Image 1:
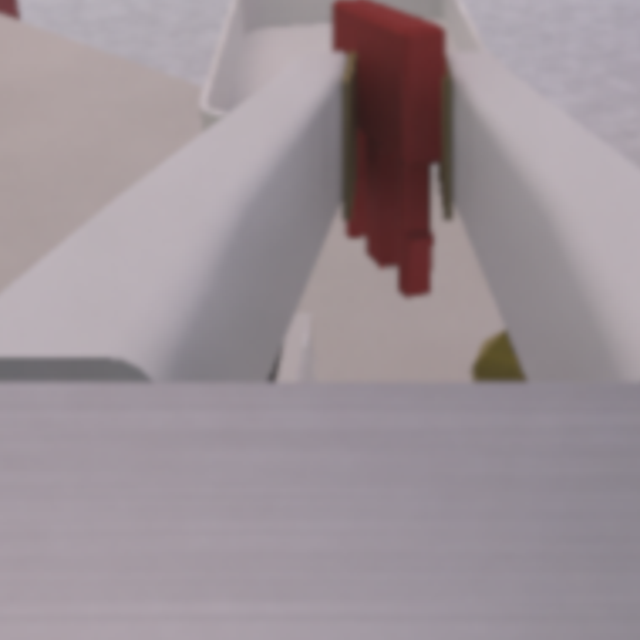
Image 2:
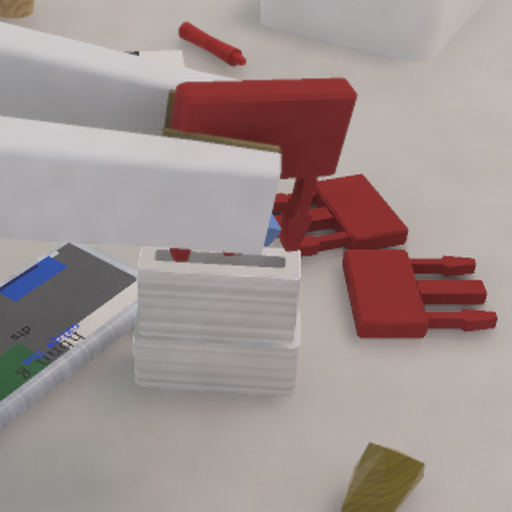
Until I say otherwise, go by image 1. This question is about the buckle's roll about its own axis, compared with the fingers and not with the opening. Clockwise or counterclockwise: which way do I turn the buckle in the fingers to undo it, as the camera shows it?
clockwise
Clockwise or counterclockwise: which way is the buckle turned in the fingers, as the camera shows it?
counterclockwise
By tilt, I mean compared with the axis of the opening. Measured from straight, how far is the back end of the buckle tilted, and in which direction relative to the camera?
7.3°, away from the camera
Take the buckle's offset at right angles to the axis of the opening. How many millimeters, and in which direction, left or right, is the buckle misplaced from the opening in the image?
23.7 mm, right
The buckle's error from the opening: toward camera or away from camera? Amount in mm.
Away from camera, 1.8 mm.
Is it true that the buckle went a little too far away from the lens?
Yes
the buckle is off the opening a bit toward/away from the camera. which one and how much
away, 1.8 mm
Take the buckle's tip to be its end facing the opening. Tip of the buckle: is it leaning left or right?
Left.
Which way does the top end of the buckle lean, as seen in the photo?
Right
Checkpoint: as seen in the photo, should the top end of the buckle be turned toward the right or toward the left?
left
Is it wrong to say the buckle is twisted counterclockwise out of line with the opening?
No
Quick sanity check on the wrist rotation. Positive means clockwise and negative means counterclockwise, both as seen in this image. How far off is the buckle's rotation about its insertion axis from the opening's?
-21.7°
